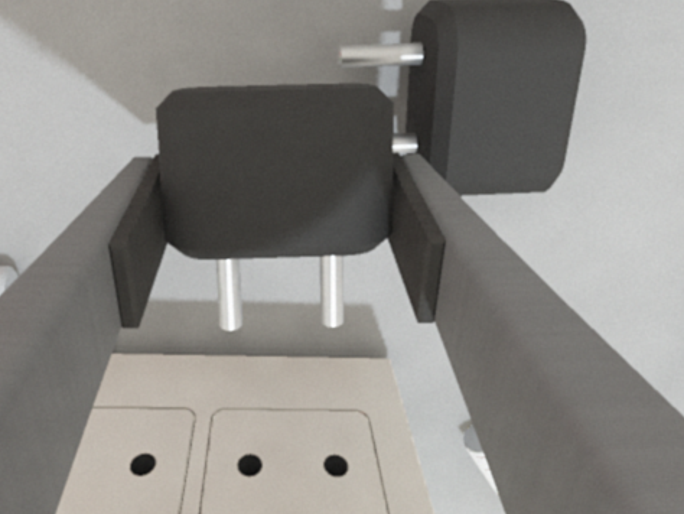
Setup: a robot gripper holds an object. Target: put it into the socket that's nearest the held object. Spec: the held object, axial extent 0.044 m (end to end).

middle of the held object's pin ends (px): x=281, y=324
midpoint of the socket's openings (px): x=293, y=465
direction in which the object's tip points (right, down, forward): [0.02, 0.98, 0.19]
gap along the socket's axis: 4.0 cm
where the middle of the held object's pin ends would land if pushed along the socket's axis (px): x=272, y=472
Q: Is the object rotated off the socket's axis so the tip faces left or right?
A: right
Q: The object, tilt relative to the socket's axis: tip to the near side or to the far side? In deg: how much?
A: near side, 11.5 deg
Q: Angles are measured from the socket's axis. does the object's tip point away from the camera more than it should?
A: no
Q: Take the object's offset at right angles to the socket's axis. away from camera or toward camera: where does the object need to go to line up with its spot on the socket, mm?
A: away from camera, 2 mm
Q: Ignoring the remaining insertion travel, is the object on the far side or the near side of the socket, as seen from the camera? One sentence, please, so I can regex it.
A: It is on the near side.
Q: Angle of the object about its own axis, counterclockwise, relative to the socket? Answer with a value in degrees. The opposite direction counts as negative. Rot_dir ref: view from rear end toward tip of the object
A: -0.8
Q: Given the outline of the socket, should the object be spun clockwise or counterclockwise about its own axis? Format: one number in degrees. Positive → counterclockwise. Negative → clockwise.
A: 0.8
